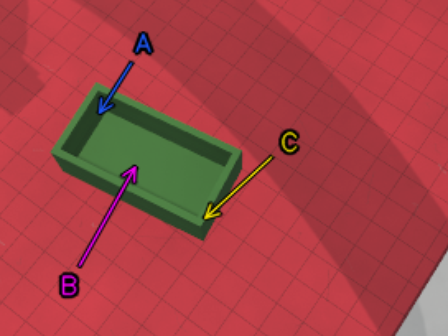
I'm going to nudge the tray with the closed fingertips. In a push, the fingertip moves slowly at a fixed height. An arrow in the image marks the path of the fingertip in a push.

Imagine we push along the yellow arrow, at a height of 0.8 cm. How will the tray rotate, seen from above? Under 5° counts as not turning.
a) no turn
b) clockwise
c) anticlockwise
b
